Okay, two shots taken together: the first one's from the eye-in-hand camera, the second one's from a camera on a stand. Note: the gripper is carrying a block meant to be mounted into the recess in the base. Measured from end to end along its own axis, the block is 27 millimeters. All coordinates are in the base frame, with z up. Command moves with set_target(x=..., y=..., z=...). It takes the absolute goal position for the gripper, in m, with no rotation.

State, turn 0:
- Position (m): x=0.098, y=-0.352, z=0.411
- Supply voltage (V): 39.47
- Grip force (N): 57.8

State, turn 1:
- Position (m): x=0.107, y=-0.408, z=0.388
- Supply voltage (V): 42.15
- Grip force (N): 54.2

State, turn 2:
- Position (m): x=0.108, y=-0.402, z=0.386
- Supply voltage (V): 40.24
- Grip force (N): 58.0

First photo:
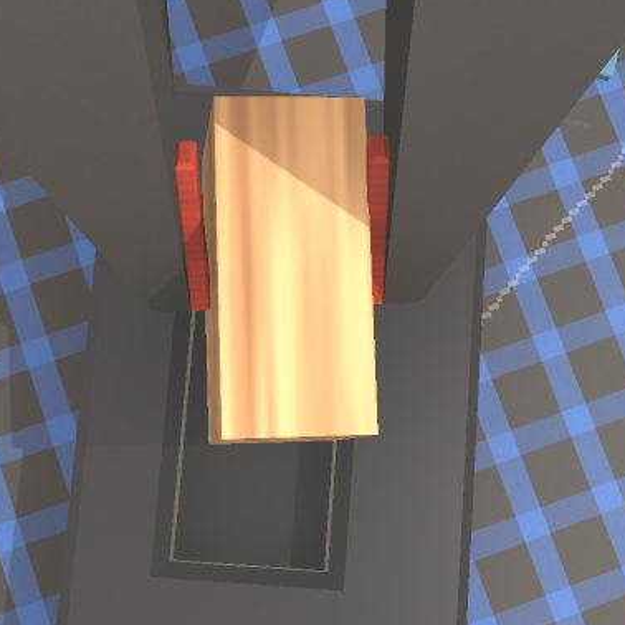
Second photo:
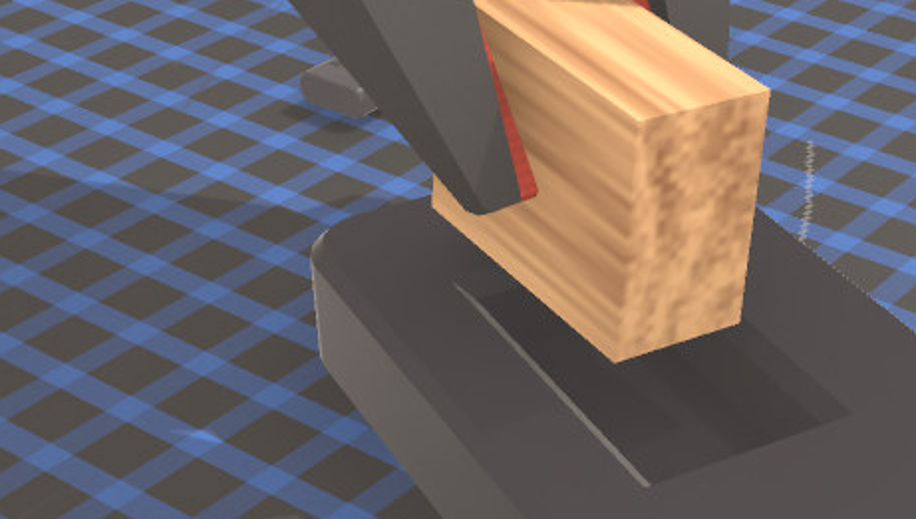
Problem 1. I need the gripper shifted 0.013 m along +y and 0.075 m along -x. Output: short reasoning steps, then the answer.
Now at x=0.108, y=-0.402, z=0.386
Move by x=-0.075, y=0.013, z=0.000
x: 0.108 - 0.075 = 0.033
y: -0.402 + 0.013 = -0.389
z: 0.386 + 0.000 = 0.386
So: set_target(x=0.033, y=-0.389, z=0.386)
